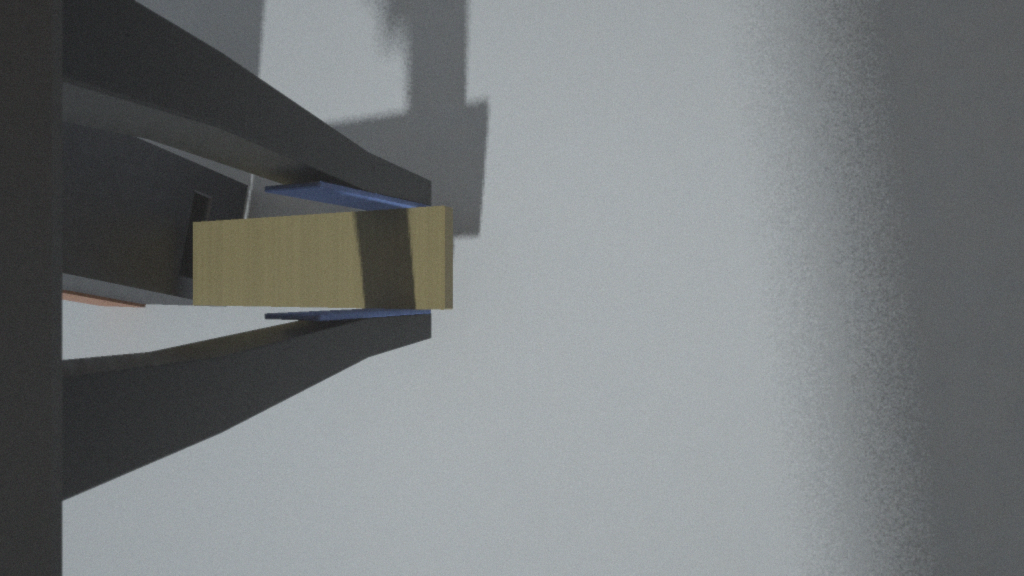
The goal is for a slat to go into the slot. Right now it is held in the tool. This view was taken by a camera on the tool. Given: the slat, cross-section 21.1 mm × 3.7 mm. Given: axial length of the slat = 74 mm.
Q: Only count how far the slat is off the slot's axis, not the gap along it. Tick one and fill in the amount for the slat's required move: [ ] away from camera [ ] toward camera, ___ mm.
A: Away from camera, 2.6 mm
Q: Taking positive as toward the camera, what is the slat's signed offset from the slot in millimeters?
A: +2.6 mm
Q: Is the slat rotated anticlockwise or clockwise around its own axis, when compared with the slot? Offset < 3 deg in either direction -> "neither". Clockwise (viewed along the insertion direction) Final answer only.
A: Anticlockwise
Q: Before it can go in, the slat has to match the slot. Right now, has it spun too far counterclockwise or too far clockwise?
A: counterclockwise
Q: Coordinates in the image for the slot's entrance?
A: x=196, y=235
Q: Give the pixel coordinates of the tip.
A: x=199, y=264
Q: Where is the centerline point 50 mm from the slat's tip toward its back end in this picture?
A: x=354, y=260
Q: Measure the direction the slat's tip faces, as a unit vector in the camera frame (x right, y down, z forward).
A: [-0.90, 0.00, 0.43]
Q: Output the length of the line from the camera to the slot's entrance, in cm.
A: 18.1 cm
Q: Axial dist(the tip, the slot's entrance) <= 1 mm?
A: No
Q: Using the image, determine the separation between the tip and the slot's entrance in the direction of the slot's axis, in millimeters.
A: 3.8 mm
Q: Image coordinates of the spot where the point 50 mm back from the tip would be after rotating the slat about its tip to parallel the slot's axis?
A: x=353, y=262
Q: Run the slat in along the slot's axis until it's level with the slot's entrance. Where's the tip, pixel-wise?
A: x=188, y=264
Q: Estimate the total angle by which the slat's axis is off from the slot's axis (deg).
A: 1 deg
